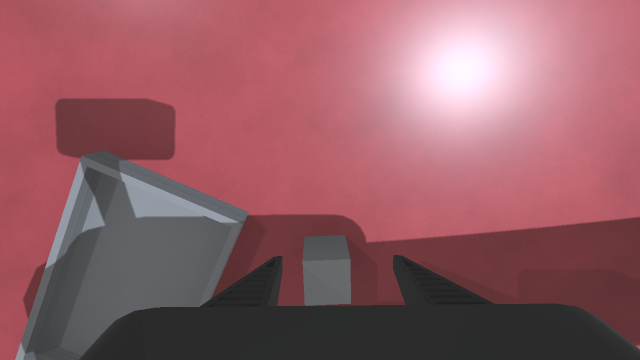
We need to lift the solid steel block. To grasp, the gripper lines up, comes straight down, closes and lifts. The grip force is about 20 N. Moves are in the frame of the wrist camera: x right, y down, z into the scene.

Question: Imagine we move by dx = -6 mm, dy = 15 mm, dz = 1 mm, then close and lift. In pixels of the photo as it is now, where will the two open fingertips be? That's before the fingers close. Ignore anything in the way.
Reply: (269, 293) and (379, 292)

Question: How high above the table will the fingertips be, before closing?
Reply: 39 mm

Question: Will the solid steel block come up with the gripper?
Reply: No.

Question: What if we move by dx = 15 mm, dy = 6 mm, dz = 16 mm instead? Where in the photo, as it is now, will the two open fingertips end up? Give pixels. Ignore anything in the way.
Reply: (314, 268) and (415, 267)
